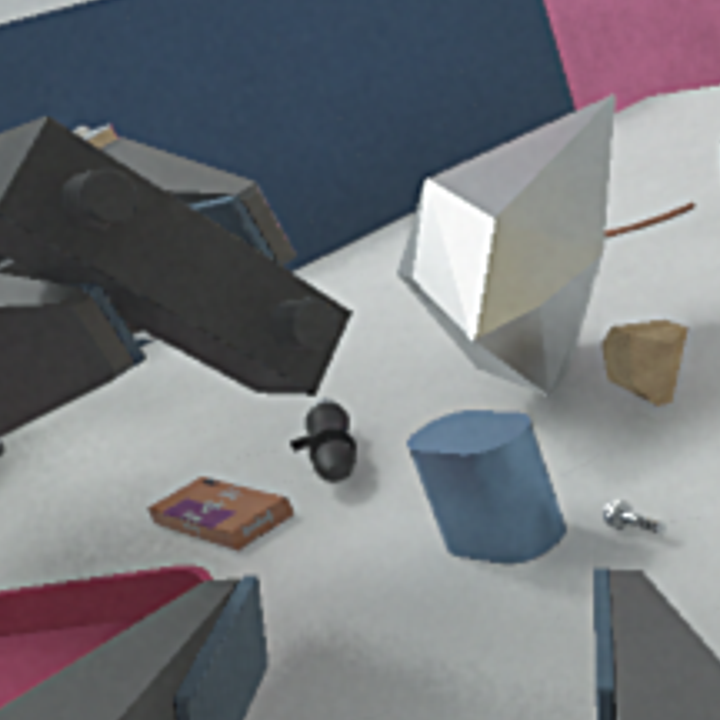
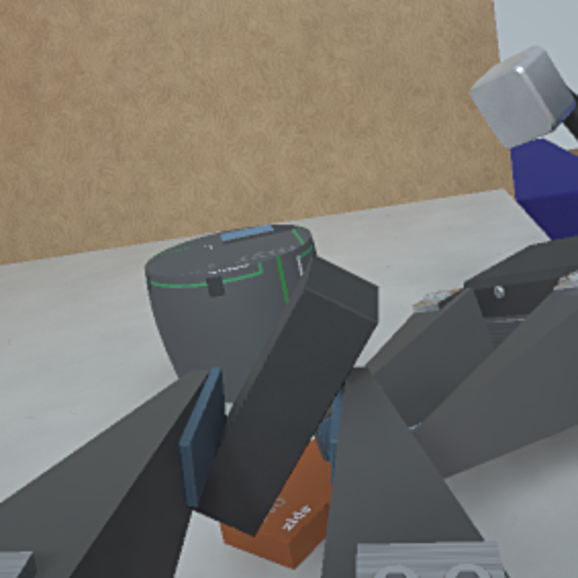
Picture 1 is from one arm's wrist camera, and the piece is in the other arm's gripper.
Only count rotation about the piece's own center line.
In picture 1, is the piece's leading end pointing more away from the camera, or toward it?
toward
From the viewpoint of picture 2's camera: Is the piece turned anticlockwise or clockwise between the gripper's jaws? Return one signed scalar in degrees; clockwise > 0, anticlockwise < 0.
+29
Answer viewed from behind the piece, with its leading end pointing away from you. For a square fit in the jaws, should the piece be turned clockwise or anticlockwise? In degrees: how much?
anticlockwise, 29°
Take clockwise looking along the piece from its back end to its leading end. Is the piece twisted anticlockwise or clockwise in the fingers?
clockwise
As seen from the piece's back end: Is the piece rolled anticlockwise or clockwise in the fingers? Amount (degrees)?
clockwise, 29°
